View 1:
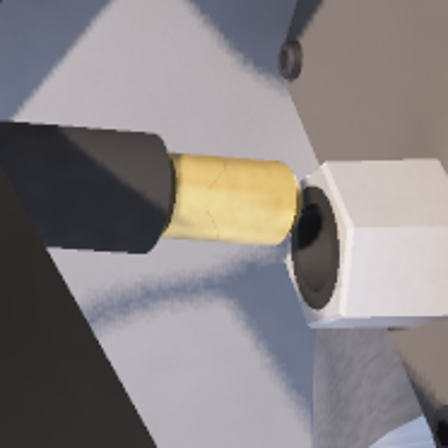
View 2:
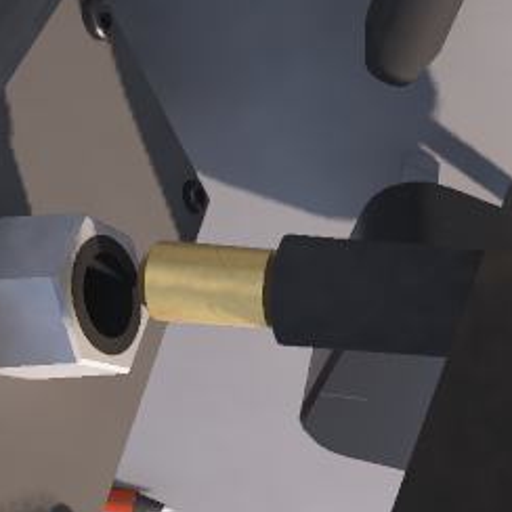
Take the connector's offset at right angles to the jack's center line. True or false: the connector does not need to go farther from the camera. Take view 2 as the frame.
True
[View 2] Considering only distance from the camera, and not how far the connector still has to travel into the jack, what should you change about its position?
Move it closer to the camera
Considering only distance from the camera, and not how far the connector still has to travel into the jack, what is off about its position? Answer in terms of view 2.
It is too far from the camera
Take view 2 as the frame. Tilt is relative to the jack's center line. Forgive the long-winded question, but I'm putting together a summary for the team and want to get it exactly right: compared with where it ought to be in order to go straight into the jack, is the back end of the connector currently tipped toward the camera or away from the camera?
Away
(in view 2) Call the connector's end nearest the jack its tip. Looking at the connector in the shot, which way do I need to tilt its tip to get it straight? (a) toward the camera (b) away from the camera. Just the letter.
b
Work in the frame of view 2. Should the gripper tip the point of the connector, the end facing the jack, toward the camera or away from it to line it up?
Away from it
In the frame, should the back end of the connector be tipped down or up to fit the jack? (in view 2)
up
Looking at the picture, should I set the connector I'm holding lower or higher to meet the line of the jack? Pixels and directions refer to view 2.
lower
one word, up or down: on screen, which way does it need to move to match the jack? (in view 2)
down
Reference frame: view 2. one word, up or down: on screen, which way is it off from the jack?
up
